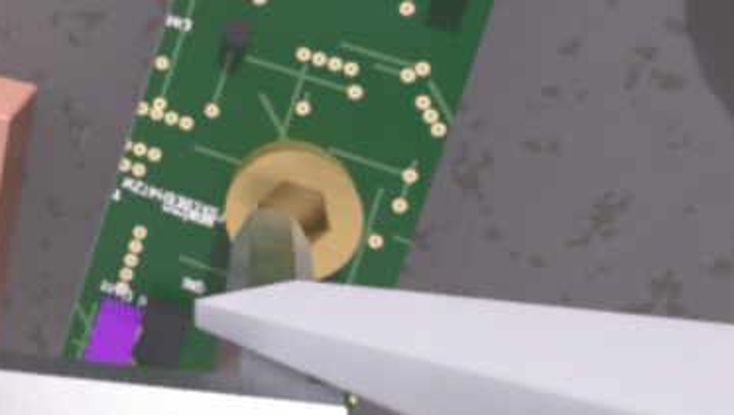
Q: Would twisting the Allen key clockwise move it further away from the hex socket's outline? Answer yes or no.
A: No

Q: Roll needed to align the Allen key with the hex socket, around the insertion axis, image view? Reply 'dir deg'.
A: cw 16

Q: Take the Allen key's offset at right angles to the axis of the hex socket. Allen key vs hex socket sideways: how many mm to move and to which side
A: 2.9 mm, right

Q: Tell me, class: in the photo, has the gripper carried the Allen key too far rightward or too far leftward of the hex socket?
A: It has carried it too far leftward.
